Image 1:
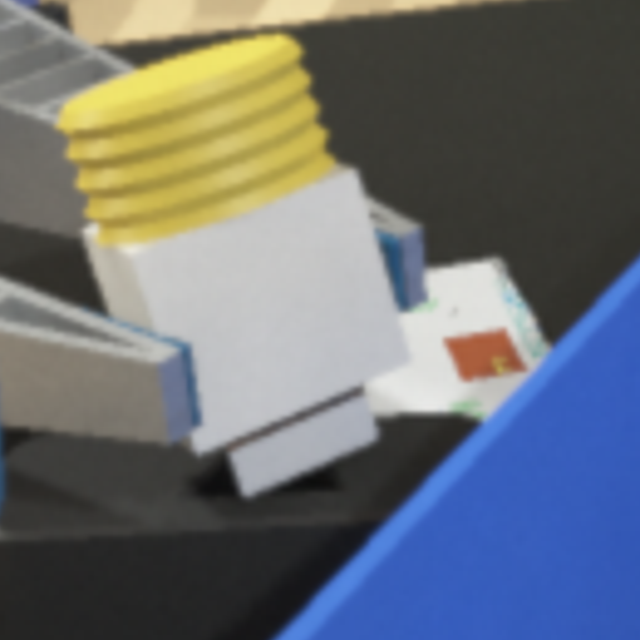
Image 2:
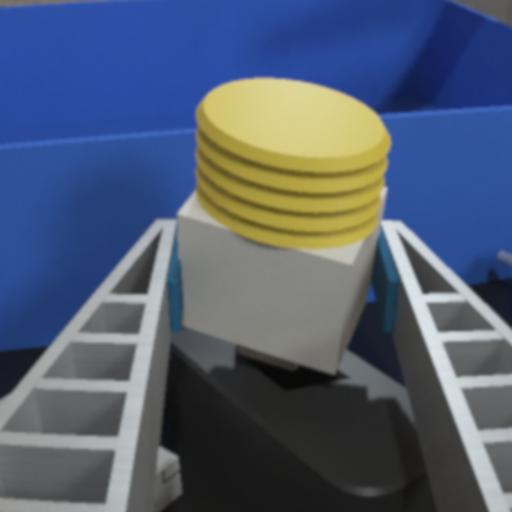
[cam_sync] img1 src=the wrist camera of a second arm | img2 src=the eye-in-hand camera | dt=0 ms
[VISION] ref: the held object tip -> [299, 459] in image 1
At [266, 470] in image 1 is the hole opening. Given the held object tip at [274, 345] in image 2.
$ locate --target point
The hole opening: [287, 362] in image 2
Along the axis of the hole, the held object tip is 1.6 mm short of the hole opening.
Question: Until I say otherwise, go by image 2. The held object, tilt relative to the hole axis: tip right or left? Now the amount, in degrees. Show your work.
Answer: Tip at [274, 345]
50 mm back along its center line: [292, 125]
If it were straight, that would be at [280, 97]
The difference has a component of 12.8 px right
At about 6.22 px/mm, that's 12.8 / 6.22 = 2.1 mm
Its upper end leans asin(2.1 / 50) = 2° that way, so its tip points left
So: 2° left

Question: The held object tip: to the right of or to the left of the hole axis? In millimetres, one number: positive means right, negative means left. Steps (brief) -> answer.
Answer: Tip at [274, 345], hole at [287, 362]
Gap along the axis ≈ 1.6 mm
Pushed straight in, it lands at [274, 351]
Its miss has a component of 13.3 px left
Scale that way ≈ 5.2 px/mm
Offset = 13.3 / 5.2 = 2.6 mm
So: -2.6

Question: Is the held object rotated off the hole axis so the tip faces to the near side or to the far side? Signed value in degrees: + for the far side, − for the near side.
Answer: 12

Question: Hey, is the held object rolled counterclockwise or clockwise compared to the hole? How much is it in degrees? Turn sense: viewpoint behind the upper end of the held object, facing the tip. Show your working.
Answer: Across its tip, its midline runs from [234, 332] to [316, 357]
Matched to the hole, that would run from [248, 319] to [303, 372]
So it's rolled about 31° counterclockwise
So: 31° counterclockwise

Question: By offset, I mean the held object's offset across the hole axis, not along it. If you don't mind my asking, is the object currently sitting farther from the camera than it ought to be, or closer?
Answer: farther
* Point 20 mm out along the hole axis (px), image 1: [247, 329]
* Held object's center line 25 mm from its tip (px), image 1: [241, 278]
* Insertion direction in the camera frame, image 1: [0.05, 0.93, 0.37]
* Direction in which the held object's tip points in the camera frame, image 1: [0.24, 0.93, 0.26]
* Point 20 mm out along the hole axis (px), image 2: [290, 272]
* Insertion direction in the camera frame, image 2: [-0.06, 0.92, 0.38]
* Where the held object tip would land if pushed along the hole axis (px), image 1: [300, 470]

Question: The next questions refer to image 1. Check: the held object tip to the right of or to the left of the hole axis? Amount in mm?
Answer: 4.2 mm right

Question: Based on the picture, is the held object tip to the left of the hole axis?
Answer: No

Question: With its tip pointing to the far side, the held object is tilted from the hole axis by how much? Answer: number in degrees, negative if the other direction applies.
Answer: -8

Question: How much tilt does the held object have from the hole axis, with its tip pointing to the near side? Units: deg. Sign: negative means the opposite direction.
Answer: 8
